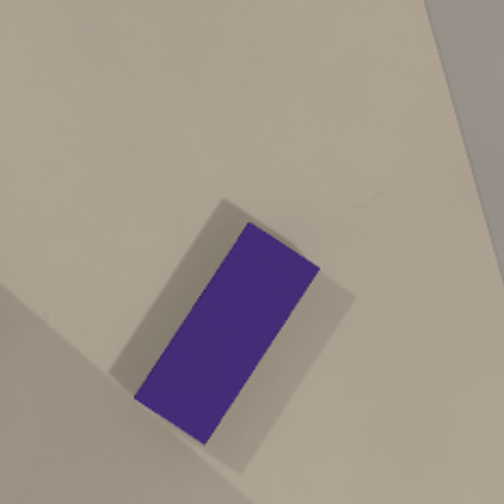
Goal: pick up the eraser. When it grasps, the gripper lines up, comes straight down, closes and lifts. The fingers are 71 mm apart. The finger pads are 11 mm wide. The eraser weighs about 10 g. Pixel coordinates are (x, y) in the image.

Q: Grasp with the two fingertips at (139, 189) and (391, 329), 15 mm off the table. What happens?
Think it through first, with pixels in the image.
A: Way in: clear.
Between the pads: nothing. They close 4 mm short of it.
Answer: The fingers miss it, and close on air.
